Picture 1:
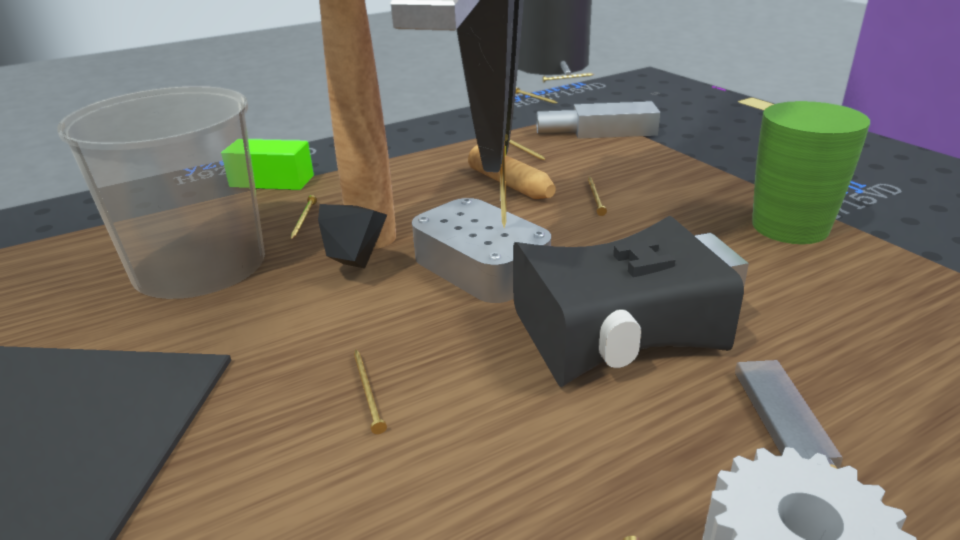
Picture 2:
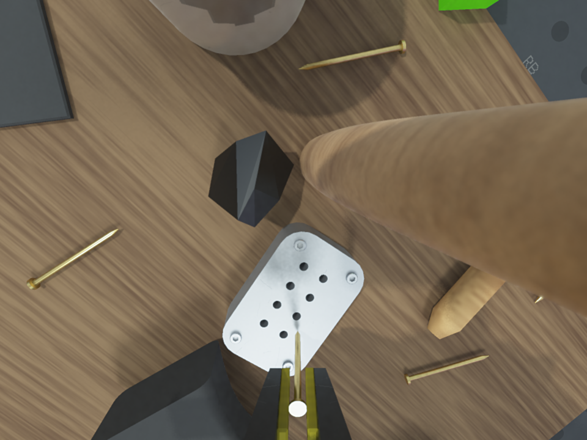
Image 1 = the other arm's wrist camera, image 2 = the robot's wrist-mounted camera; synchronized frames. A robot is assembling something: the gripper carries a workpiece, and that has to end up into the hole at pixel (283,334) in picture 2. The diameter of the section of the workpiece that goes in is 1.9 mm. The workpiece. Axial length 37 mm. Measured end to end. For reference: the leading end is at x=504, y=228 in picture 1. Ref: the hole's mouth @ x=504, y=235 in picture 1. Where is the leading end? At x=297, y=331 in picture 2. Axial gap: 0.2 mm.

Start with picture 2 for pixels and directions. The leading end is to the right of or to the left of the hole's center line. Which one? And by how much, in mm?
Right, 5.0 mm
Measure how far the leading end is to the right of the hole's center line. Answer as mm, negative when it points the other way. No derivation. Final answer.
5.0
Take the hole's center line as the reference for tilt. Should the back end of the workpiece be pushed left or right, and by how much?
Right, 6°
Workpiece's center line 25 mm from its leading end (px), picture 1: x=502, y=166
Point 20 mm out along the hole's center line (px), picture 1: x=503, y=183
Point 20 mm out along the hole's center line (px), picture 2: x=287, y=370
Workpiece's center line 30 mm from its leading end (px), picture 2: x=297, y=390
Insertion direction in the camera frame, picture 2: [-0.10, -0.20, 0.97]
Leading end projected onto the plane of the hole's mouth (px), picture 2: x=297, y=330
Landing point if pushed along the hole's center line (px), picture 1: x=504, y=228
